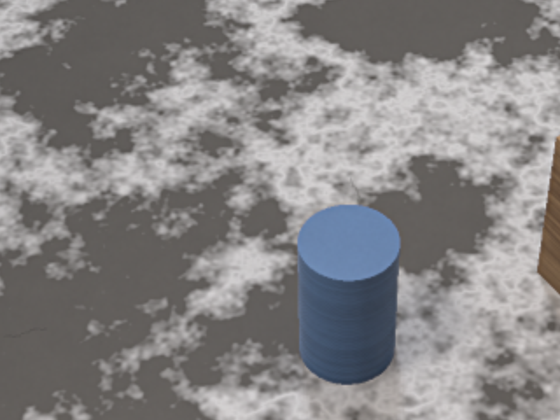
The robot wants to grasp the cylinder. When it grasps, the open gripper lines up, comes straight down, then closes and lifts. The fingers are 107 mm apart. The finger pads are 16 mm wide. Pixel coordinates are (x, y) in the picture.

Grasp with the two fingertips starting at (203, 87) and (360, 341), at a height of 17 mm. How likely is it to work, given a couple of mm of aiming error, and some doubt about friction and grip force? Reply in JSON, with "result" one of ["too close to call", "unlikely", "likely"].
{"result": "too close to call"}
